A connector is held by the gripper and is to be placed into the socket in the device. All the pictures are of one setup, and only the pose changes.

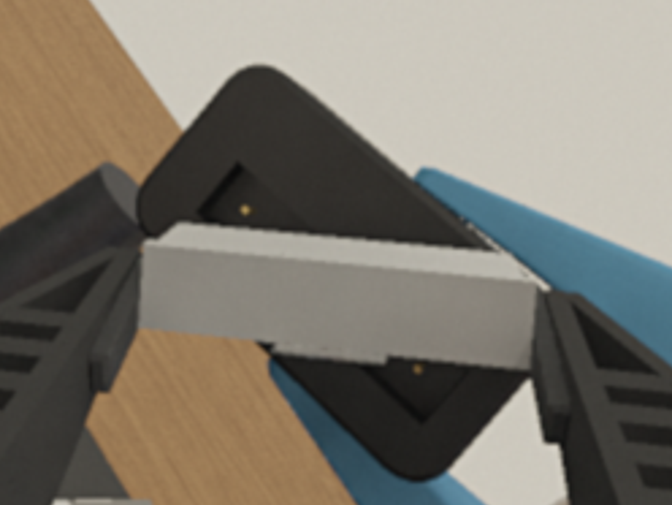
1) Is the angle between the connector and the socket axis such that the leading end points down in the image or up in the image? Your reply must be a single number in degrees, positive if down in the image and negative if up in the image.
-11.0
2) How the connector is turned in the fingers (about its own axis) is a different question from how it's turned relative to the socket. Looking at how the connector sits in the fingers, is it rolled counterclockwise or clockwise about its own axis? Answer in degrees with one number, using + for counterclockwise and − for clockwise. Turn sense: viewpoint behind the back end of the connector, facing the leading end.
0.0
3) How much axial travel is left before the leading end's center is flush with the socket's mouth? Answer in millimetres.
Can't tell exactly when looking along the axis: about 5 to 19 mm. A side view would help.

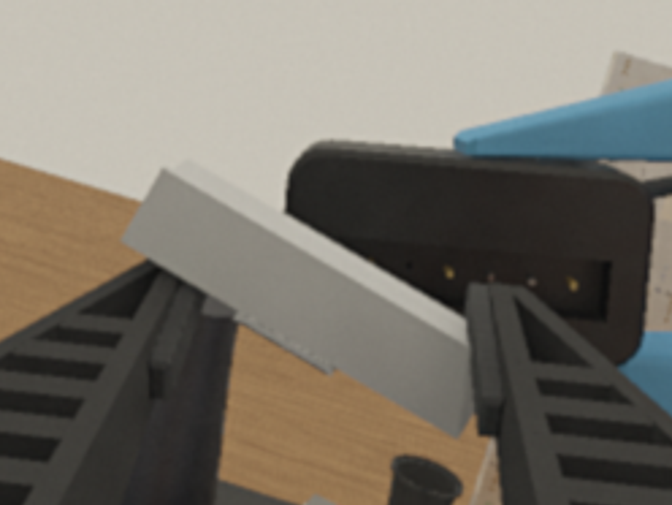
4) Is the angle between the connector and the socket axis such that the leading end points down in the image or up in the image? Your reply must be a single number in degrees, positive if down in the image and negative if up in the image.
-0.2
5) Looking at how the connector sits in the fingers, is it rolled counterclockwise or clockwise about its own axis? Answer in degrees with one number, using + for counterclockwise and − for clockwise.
-25.8
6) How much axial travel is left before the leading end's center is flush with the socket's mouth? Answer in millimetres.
Can't tell exactly when looking along the axis: about 26 to 42 mm. A side view would help.

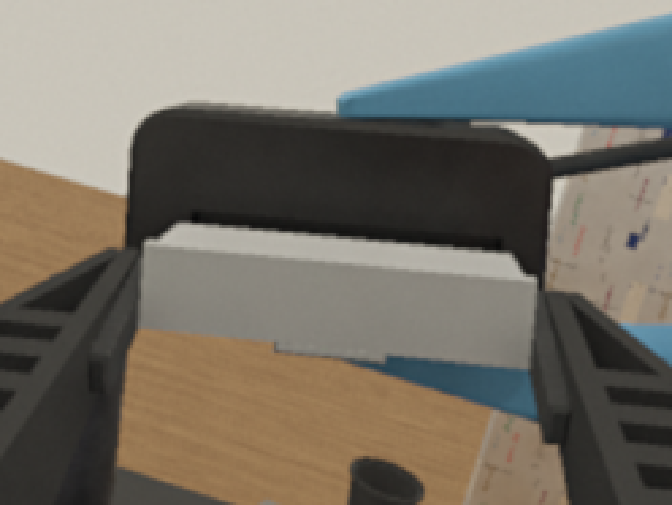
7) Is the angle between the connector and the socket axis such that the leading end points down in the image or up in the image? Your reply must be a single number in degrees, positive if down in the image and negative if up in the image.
0.0
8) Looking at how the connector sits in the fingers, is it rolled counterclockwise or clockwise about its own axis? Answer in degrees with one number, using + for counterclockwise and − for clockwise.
0.0
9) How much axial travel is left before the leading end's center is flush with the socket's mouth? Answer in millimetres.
Can't tell exactly when looking along the axis: about 5 to 18 mm. A side view would help.

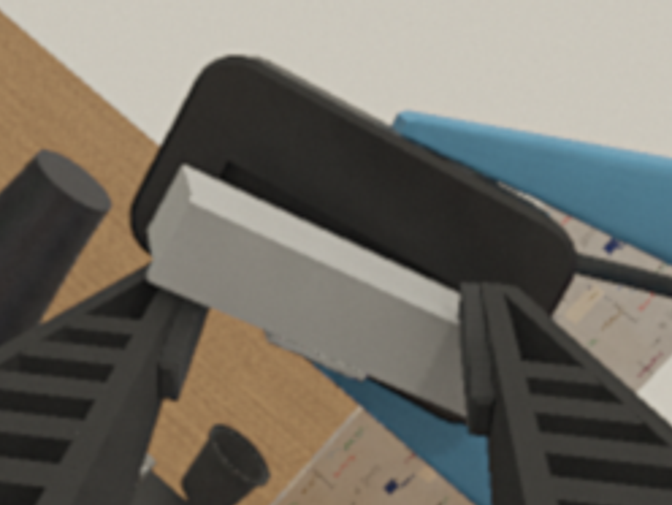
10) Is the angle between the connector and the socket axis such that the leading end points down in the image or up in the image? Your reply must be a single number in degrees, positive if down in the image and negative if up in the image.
-10.8
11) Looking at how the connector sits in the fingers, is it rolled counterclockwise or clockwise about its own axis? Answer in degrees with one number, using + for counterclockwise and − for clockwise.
-26.0
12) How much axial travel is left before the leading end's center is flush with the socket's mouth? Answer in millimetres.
Can't tell exactly when looking along the axis: about 5 to 19 mm. A side view would help.

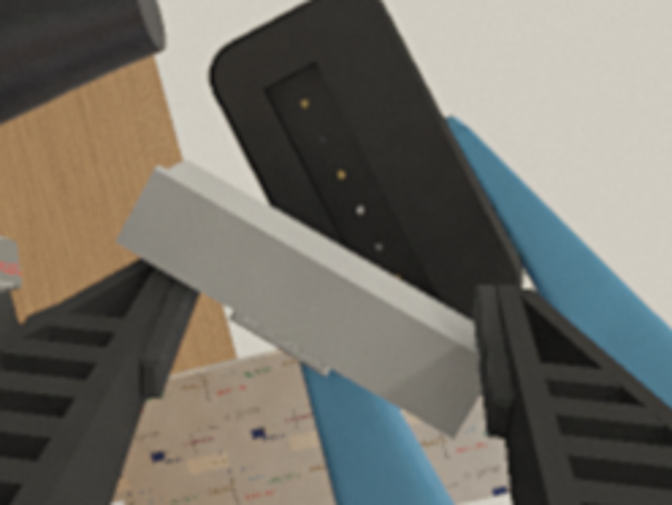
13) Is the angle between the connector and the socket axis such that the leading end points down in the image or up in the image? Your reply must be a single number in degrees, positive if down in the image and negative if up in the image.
-3.1
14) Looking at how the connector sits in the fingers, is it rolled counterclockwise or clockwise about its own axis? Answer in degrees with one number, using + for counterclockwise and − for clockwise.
-24.8
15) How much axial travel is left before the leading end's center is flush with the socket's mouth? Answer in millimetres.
Can't tell exactly when looking along the axis: about 24 to 39 mm. A side view would help.

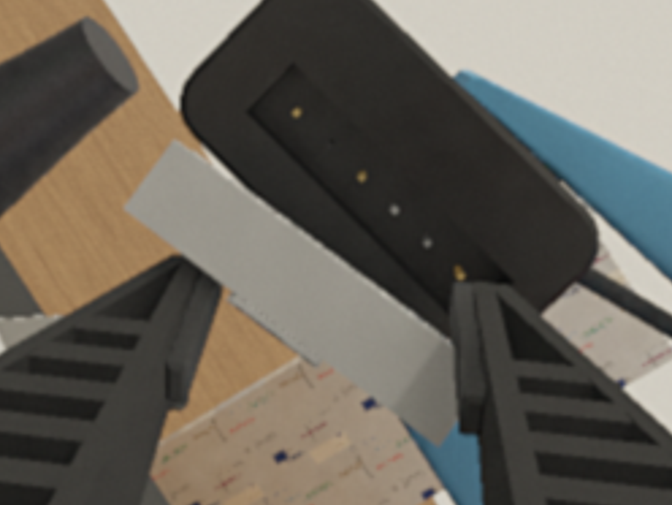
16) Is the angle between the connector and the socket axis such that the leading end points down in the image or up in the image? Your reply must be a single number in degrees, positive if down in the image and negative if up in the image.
8.5
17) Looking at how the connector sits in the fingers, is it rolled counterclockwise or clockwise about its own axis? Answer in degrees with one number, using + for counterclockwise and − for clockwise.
-31.3
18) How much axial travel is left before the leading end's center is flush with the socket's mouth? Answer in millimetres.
Can't tell exactly when looking along the axis: about 7 to 21 mm. A side view would help.
